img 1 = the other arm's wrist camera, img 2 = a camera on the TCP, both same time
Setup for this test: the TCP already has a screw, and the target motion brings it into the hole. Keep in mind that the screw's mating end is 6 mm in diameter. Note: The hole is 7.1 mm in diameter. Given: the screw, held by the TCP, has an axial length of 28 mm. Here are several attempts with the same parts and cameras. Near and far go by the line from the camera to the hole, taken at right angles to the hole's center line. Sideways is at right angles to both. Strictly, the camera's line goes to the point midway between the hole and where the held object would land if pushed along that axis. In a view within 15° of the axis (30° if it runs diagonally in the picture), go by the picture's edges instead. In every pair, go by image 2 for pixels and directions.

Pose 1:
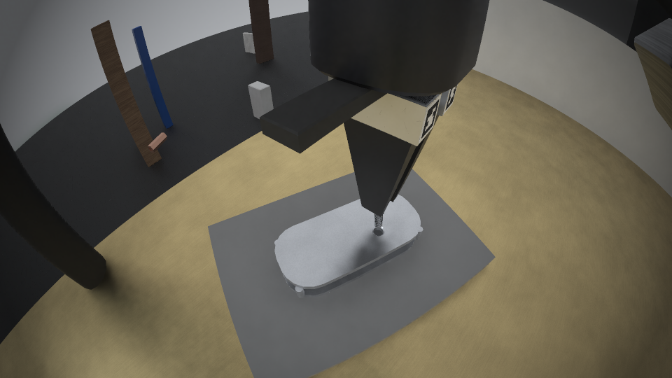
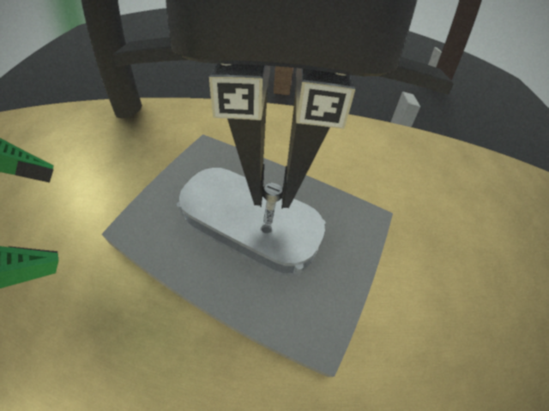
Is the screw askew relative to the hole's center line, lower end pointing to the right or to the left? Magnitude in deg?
left, 4°

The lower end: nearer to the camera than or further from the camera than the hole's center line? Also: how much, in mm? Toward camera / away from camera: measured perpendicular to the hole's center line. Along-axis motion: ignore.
further, 1.4 mm
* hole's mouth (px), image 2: (266, 227)
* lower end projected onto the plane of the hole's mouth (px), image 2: (267, 226)

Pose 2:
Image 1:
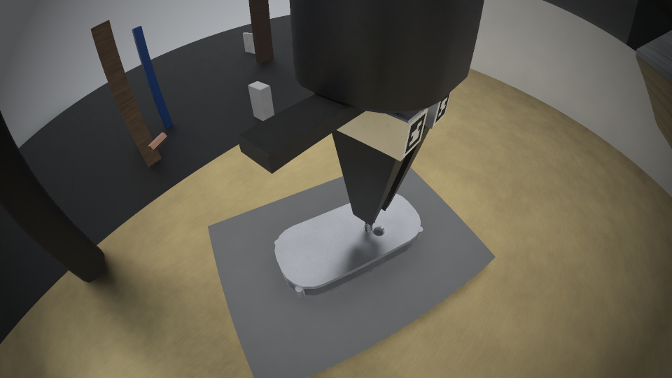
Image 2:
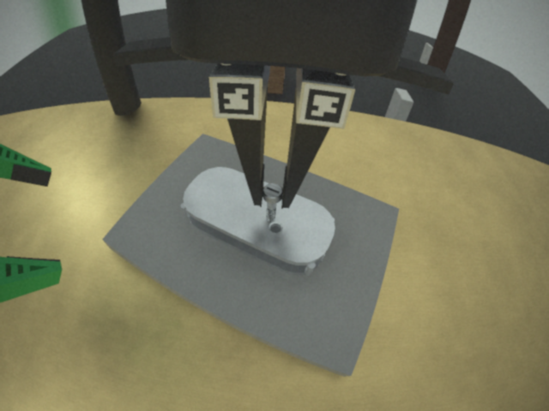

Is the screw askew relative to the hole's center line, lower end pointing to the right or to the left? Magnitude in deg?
0°

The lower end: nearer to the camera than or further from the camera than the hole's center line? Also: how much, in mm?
further, 6.4 mm
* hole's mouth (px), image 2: (275, 227)
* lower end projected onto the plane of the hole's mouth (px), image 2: (270, 218)

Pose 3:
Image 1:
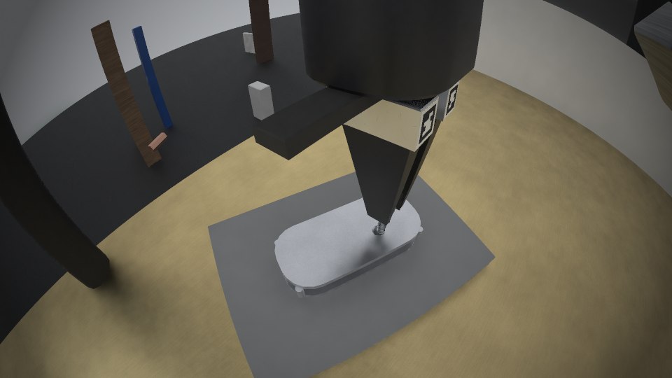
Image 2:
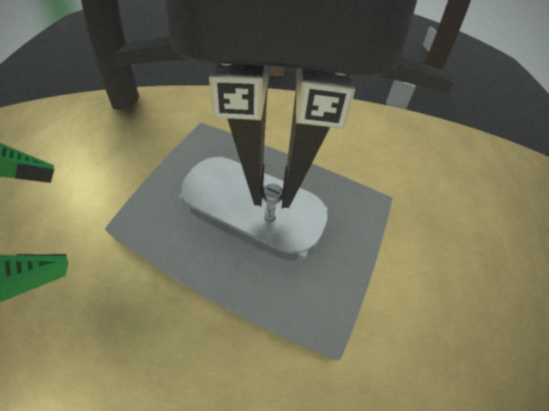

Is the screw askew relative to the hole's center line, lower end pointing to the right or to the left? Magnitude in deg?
left, 2°

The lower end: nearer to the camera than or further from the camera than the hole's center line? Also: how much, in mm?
nearer, 1.6 mm
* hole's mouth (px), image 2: (270, 216)
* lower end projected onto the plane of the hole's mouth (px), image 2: (269, 218)

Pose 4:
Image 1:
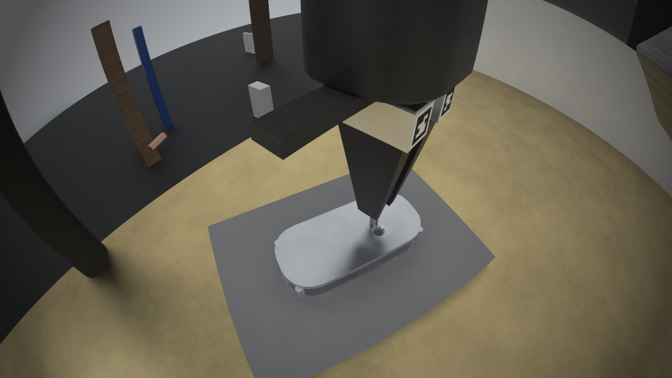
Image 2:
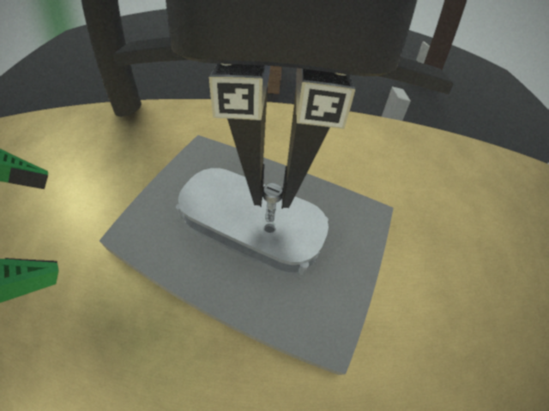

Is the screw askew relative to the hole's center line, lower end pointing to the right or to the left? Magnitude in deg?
left, 1°

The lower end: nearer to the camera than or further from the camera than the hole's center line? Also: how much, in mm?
further, 4.8 mm
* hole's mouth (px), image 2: (269, 227)
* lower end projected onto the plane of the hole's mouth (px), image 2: (269, 221)

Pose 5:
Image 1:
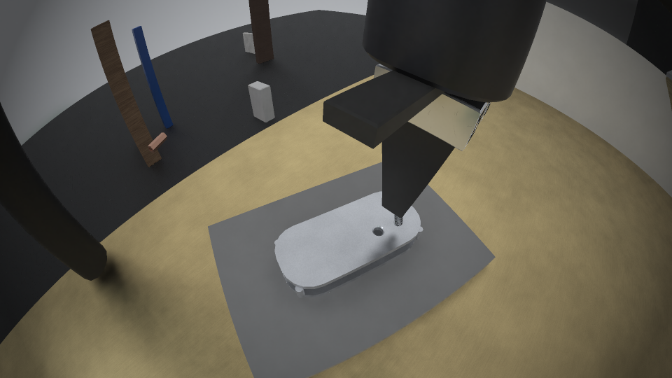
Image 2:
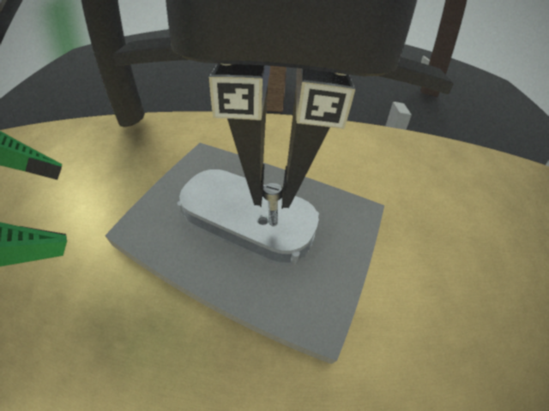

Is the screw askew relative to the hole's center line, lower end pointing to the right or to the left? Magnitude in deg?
right, 3°

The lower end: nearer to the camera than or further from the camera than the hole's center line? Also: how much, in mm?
nearer, 9.9 mm
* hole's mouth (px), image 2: (262, 219)
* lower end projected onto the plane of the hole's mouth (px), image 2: (273, 231)

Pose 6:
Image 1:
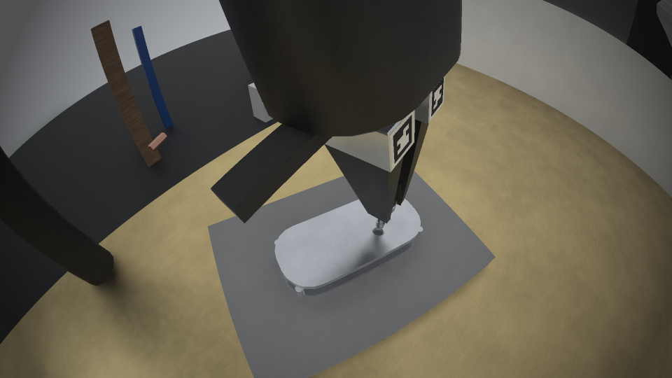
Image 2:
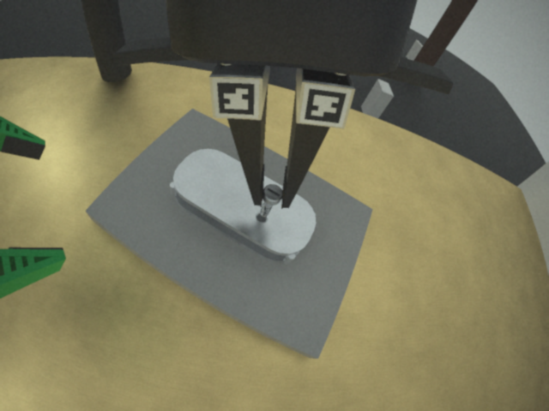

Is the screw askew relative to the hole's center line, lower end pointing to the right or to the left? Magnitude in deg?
0°

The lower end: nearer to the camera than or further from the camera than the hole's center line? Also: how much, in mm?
further, 0.3 mm
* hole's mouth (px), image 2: (262, 216)
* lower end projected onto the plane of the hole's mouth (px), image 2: (262, 216)
